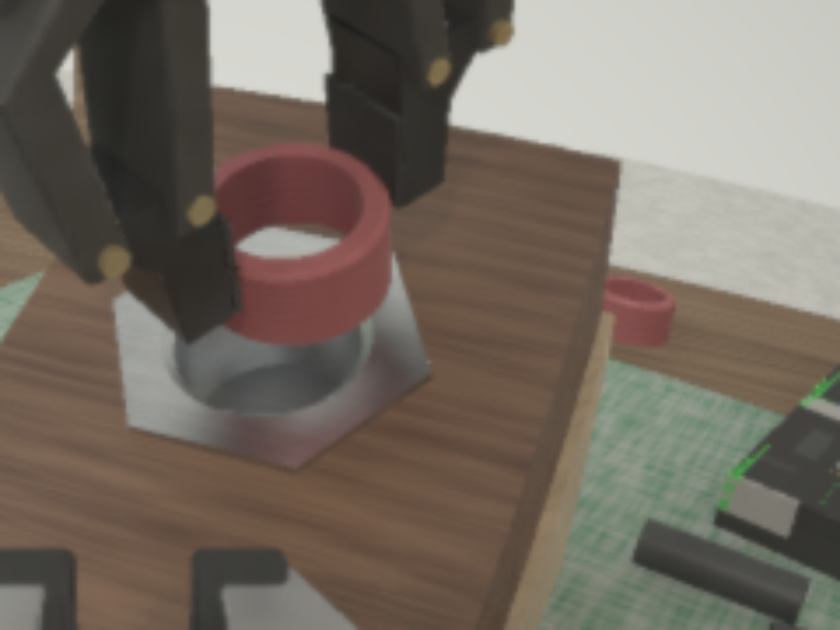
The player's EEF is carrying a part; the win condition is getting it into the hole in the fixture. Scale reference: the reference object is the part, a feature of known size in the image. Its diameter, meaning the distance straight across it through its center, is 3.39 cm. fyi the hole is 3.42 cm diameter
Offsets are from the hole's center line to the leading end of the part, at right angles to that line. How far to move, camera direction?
2.7 mm toward the camera.
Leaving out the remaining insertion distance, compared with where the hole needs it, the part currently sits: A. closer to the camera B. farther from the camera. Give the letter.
B
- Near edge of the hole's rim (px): [274, 406]
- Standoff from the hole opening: 11.8 mm
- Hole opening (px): [266, 333]
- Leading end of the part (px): [294, 272]
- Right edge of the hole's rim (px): [361, 323]
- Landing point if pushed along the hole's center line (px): [299, 319]
